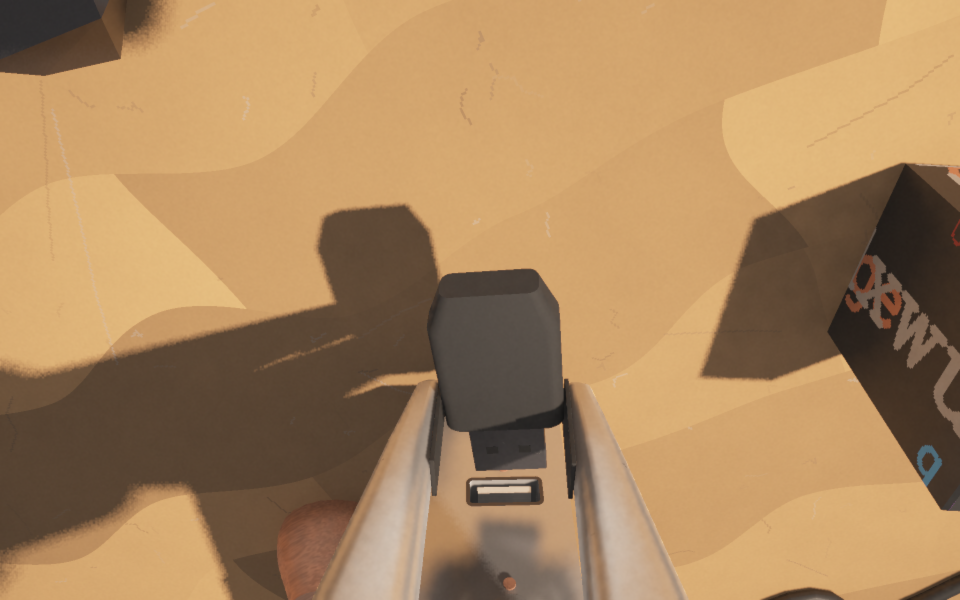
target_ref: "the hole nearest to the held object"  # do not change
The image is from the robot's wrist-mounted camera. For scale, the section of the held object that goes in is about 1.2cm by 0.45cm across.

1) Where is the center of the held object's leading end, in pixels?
(511, 459)

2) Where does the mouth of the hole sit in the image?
(504, 491)

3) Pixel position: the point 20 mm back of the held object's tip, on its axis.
(501, 378)

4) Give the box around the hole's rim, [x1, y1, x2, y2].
[469, 479, 540, 503]

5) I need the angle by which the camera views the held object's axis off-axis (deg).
37

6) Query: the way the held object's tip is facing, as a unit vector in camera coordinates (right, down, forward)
[0.10, 0.76, 0.65]

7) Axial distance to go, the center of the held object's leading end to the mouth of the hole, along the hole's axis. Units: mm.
10 mm

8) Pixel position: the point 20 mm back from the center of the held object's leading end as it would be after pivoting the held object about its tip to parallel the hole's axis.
(513, 372)

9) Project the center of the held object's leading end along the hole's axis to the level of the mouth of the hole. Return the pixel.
(510, 495)

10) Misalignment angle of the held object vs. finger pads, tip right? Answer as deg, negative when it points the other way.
5

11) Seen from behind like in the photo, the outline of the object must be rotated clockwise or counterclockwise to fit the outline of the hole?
counterclockwise

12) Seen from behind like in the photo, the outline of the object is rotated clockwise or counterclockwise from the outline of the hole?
clockwise

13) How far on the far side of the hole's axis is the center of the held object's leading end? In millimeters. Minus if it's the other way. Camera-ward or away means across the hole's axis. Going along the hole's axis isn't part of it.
-1

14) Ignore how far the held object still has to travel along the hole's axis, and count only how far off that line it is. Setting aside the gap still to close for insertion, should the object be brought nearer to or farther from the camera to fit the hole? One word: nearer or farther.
farther

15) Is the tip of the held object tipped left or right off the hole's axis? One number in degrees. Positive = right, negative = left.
5

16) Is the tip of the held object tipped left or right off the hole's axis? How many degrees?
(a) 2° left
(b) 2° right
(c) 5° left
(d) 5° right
d

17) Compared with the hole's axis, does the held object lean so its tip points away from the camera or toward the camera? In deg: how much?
4° away

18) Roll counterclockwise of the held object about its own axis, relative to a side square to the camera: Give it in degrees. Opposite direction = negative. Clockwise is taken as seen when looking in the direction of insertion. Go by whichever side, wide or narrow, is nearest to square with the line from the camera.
-6
